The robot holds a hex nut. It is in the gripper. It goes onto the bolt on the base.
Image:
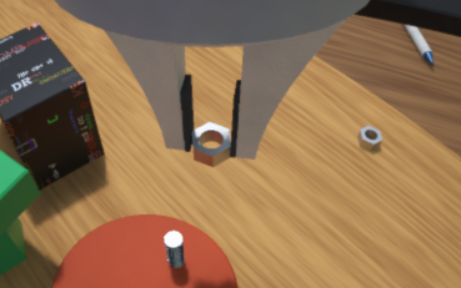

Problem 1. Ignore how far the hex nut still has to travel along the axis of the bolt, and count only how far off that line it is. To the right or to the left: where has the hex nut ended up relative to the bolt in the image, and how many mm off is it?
To the right, 16.1 mm
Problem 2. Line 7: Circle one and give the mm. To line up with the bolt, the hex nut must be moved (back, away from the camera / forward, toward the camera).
Forward, toward the camera, 11.1 mm
